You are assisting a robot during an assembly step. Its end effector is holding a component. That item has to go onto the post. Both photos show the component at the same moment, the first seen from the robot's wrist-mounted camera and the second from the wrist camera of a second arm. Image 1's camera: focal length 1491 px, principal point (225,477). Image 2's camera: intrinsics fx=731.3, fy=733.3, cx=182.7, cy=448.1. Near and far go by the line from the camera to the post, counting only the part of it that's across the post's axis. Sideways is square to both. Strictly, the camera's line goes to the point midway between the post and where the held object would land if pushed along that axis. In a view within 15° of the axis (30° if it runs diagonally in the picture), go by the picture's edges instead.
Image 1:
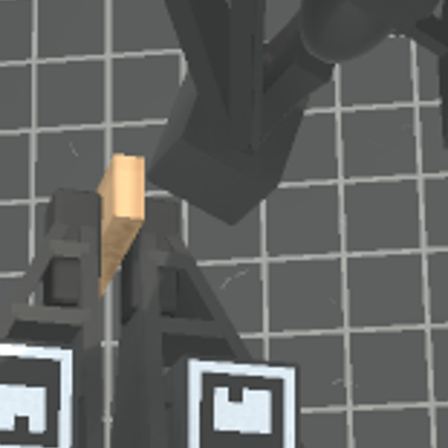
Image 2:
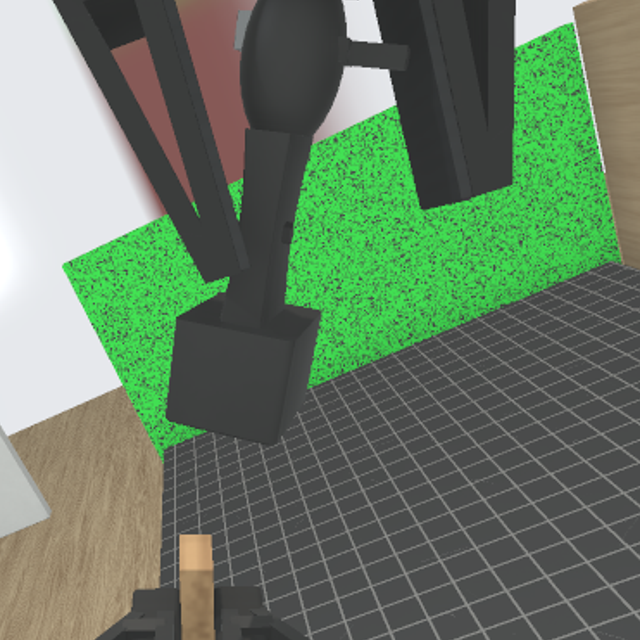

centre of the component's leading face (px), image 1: (211,147)
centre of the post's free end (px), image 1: (129,186)
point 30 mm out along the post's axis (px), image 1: (182,80)
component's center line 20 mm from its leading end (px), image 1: (281,74)
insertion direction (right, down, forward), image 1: [-0.28, 0.25, 0.93]
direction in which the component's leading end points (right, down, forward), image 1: [-0.41, 0.22, 0.88]
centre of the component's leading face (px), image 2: (239,409)
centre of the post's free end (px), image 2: (195,551)
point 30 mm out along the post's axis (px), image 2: (189,339)
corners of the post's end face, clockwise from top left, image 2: (179,534), (210,534), (213,569), (179,570)
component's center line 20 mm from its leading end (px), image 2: (265,240)
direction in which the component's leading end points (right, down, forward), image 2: [-0.11, 0.91, 0.40]
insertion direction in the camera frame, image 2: [0.03, 0.92, 0.39]
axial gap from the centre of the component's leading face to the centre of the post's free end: 22.1 mm
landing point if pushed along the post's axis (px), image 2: (239,566)
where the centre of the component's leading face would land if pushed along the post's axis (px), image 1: (169,218)

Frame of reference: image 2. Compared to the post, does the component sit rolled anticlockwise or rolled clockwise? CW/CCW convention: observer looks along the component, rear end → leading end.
clockwise

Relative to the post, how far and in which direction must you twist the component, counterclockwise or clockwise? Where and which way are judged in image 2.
Twist it 19.5° counterclockwise.

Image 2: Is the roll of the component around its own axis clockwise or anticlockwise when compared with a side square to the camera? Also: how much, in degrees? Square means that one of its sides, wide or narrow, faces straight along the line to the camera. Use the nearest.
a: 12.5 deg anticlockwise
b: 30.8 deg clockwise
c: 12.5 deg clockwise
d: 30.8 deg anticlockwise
c

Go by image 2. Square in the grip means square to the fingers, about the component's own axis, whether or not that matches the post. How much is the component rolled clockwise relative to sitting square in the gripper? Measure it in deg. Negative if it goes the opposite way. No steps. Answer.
19.0

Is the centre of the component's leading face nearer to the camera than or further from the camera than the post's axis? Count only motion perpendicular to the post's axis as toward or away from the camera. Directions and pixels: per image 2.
nearer

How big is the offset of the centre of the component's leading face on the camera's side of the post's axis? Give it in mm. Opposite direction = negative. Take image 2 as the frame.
4.0

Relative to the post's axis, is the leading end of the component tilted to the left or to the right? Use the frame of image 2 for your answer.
left
